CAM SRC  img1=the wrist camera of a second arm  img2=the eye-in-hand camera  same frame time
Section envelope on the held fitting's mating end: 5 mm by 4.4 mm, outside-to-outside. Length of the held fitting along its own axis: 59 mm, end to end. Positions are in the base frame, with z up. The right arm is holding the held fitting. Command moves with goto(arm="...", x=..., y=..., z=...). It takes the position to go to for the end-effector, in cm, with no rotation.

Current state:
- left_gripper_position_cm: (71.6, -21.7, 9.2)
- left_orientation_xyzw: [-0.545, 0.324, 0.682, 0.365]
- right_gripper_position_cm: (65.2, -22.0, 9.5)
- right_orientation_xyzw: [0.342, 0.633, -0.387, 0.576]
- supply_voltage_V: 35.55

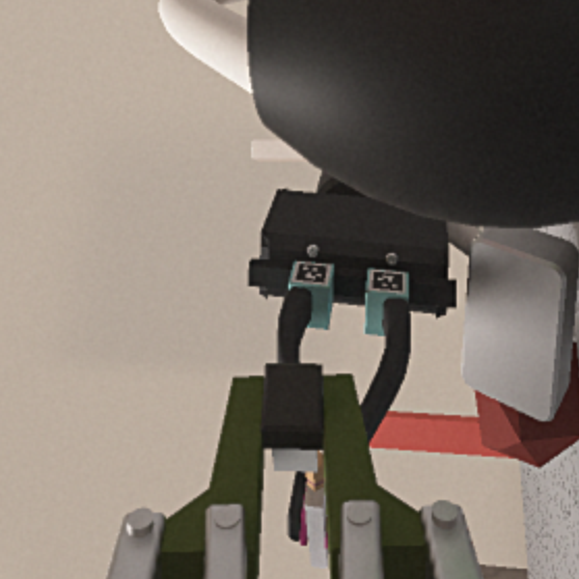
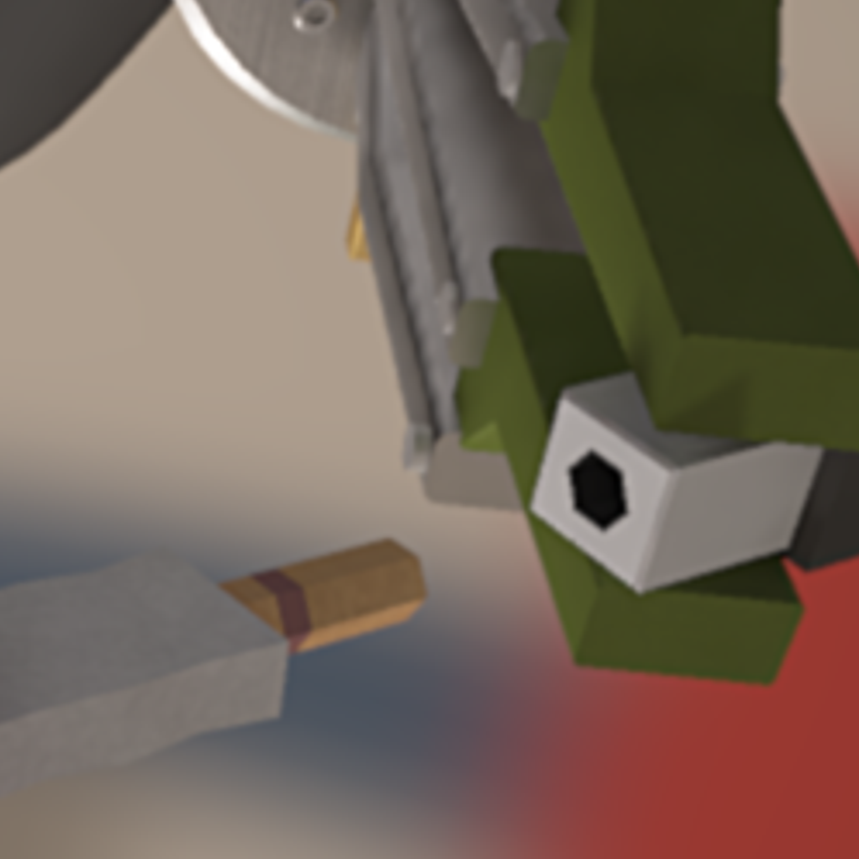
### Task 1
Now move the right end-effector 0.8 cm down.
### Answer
goto(arm="right", x=65.2, y=-22.0, z=8.7)
